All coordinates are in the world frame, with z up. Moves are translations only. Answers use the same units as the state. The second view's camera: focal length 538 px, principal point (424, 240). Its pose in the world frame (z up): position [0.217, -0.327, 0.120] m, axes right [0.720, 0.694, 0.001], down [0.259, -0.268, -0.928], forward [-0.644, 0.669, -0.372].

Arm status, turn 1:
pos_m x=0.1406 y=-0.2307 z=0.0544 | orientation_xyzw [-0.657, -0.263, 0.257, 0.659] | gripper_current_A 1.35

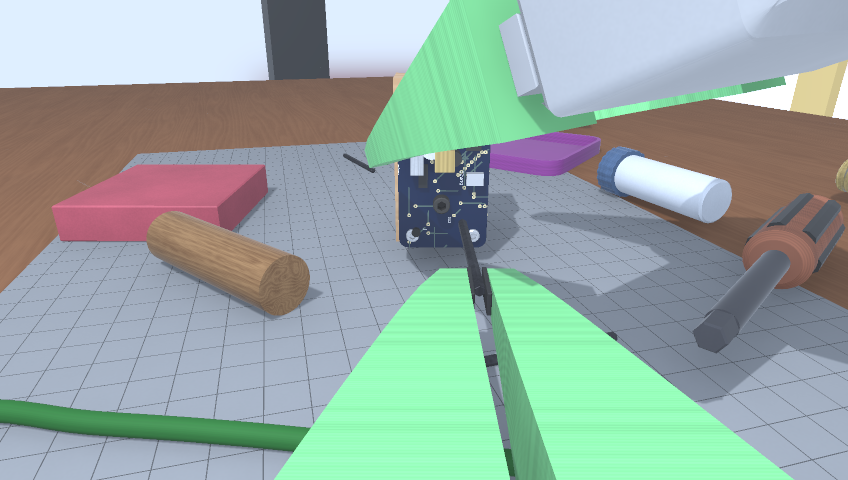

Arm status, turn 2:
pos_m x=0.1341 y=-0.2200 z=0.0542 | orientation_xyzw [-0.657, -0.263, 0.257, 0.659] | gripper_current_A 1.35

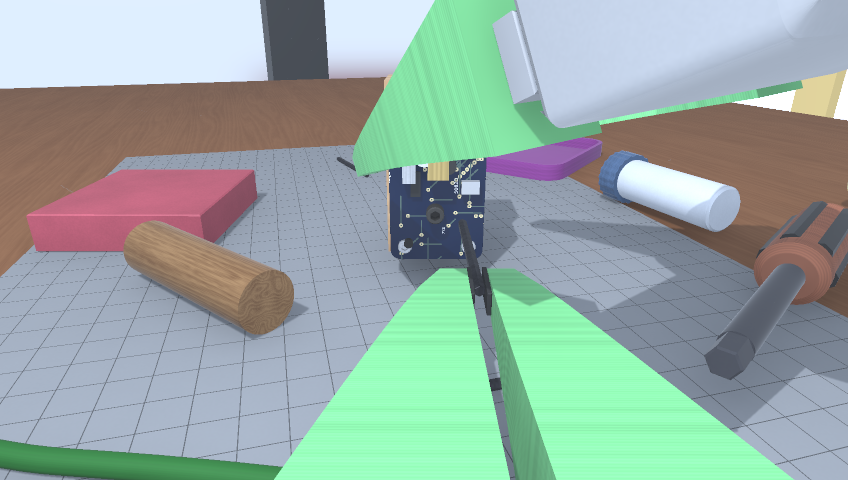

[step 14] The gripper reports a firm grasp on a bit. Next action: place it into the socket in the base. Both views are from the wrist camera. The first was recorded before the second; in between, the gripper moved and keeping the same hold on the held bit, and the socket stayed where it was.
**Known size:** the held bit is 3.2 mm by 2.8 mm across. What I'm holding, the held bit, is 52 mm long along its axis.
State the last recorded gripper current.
1.35 A
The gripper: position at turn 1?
x=0.1406 y=-0.2307 z=0.0544
